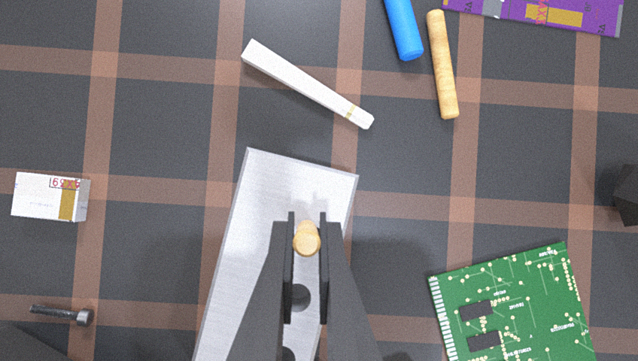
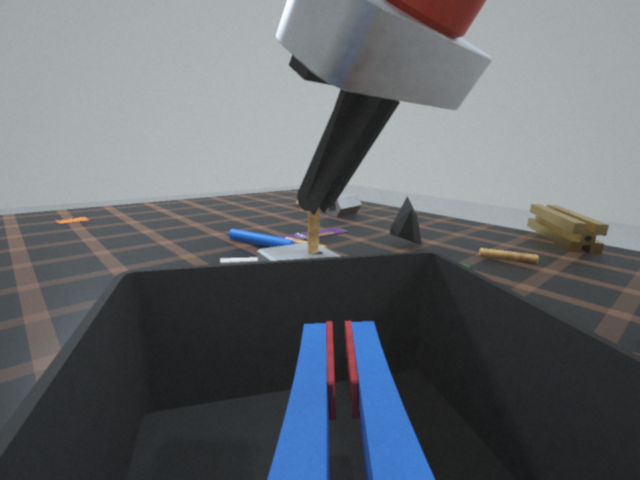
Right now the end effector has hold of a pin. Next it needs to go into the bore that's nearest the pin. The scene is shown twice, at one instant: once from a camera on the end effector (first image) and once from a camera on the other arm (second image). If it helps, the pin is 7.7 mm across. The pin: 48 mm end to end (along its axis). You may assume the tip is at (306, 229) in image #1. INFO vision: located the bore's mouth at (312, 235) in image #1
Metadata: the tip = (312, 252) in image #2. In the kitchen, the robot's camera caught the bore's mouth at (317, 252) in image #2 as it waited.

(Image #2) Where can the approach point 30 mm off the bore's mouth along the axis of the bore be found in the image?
(318, 210)

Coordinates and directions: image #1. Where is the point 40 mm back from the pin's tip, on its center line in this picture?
(306, 240)

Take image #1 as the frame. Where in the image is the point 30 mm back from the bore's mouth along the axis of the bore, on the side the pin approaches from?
(313, 244)

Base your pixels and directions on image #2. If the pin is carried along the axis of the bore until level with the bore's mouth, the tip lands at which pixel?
(312, 252)

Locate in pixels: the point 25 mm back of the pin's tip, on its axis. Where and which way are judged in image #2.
(313, 217)

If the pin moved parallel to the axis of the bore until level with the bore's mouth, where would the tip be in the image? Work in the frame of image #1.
(306, 229)

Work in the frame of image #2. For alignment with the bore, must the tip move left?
No

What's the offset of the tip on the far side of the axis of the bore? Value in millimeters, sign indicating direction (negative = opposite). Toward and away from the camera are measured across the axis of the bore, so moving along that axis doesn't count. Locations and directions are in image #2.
0.2

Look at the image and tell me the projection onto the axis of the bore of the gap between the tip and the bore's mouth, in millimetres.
0.1 mm

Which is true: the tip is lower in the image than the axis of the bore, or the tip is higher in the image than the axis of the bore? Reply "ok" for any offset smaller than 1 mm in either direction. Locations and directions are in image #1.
Higher
